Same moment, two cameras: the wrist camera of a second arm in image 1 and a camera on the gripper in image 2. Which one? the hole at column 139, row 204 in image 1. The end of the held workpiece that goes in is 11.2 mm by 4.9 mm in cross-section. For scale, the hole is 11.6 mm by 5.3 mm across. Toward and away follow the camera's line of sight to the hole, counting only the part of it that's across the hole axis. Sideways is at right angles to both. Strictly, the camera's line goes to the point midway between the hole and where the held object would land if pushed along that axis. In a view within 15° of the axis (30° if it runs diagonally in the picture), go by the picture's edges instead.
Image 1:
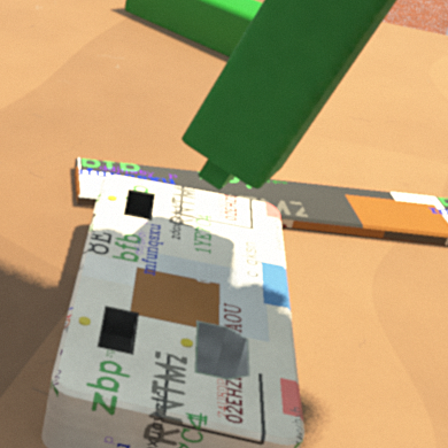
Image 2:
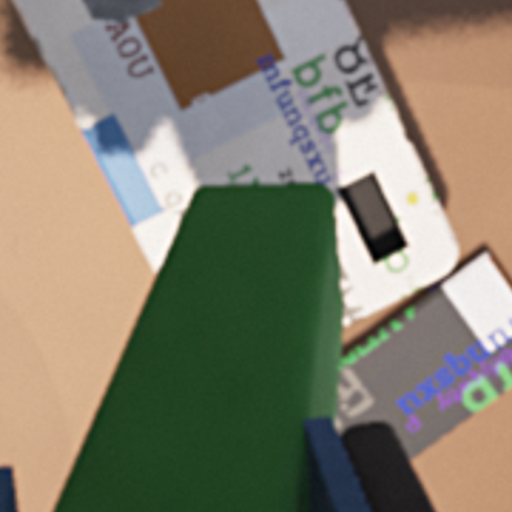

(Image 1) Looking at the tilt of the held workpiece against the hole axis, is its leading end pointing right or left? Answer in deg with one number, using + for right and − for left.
-17
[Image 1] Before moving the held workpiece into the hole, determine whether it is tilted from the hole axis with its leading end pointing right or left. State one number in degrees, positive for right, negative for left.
-17
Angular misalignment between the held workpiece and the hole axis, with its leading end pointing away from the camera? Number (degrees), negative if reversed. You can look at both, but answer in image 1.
0
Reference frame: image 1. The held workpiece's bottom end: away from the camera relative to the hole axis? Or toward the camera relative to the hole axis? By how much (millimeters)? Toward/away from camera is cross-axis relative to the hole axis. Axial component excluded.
Toward, 9.3 mm
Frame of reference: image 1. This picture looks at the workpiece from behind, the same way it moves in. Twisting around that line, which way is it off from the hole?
Clockwise.
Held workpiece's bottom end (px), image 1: (218, 175)
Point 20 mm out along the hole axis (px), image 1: (157, 115)
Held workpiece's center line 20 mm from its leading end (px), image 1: (275, 86)
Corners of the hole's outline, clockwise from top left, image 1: (129, 189), (154, 194), (150, 219), (124, 214)
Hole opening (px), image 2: (373, 218)
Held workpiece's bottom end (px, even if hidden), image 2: (272, 236)
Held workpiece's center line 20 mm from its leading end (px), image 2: (249, 330)
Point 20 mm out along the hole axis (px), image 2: (419, 277)
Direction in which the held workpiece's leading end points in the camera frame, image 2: [0.15, -0.25, 0.96]
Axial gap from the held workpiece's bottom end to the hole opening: 14.2 mm
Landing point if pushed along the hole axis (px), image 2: (254, 197)
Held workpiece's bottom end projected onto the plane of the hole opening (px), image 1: (202, 240)
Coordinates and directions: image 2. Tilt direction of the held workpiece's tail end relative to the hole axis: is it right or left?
Left
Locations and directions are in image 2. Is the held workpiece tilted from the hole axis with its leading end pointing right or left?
Right
